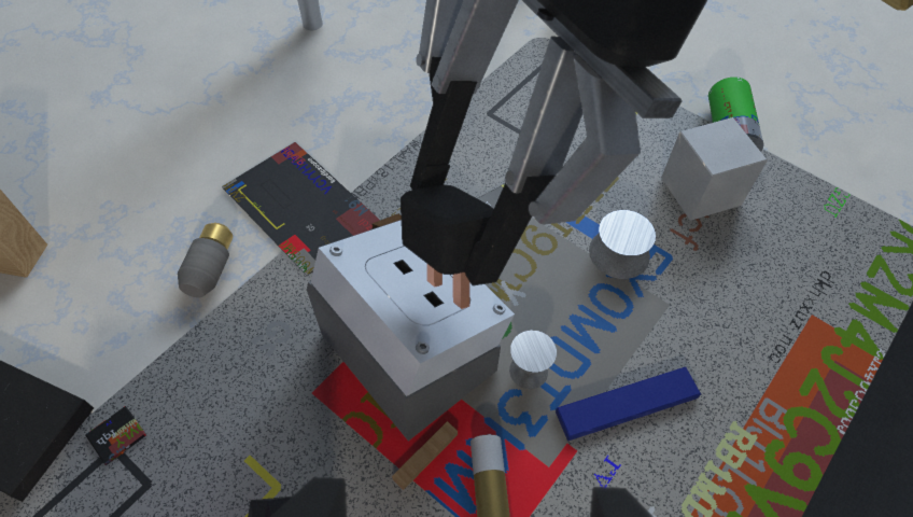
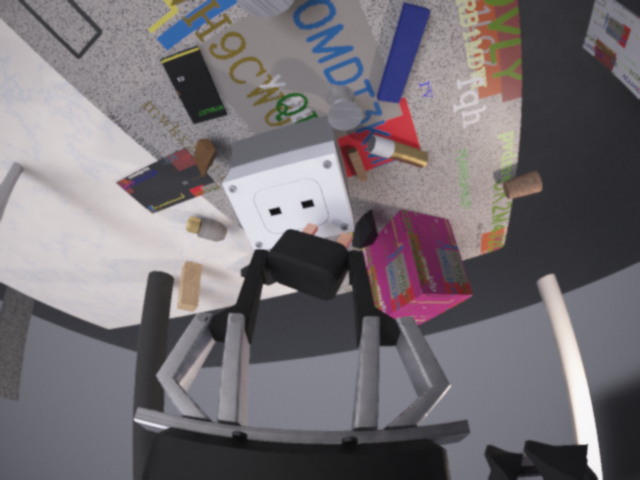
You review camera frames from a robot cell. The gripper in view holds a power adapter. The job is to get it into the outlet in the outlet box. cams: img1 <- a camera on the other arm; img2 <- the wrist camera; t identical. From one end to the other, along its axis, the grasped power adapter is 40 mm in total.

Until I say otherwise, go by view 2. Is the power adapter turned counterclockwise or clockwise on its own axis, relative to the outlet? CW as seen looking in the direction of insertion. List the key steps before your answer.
Across its leading end, its midline runs from (308,224) to (352,237)
Matched to the outlet, that would run from (309,229) to (351,232)
So it's rolled about 15° clockwise
Final answer: clockwise
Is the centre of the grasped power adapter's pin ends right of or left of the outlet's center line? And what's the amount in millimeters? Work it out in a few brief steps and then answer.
Leading end at (330,230), outlet at (291,207)
Gap along the axis ≈ 19.7 mm
Pushed straight in, it lands at (329,212)
Its miss has a component of 38.9 px right
Scale that way ≈ 1.55 px/mm
Offset = 38.9 / 1.55 = 25.1 mm
Final answer: 25.1 mm right
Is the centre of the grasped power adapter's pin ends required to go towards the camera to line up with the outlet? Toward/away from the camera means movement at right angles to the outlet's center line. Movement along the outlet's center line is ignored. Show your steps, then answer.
View 2: leading end at (330,230), outlet at (291,207)
View 1: leading end at (447,294), outlet at (418,282)
Let g be the gap along the axis, d the offset away from view 2's camera, and s the offset to the right in view 2
s ≈ 25.1 mm
In view 2 it looks 9.2 mm out along the axis: 0.53 g + 0.84 d - 0.1 s = 9.2
In view 1 it looks -0.3 mm out along the axis: 0.73 g - 0.38 d - 0.57 s = -0.3
Solving: g = 19.9 mm, d = 1.4 mm
Final answer: yes
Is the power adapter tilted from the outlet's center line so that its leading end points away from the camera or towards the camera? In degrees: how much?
9° towards
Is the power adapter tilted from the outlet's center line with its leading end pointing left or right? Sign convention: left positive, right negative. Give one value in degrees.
-23
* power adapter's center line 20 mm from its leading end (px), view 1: (447,249)
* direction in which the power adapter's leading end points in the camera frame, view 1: [0.00, 0.91, 0.41]
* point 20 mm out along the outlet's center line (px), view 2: (288,225)
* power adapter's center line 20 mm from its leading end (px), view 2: (315,253)
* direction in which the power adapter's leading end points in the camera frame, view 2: [0.42, -0.64, 0.65]
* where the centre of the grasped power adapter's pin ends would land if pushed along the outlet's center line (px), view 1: (434,325)
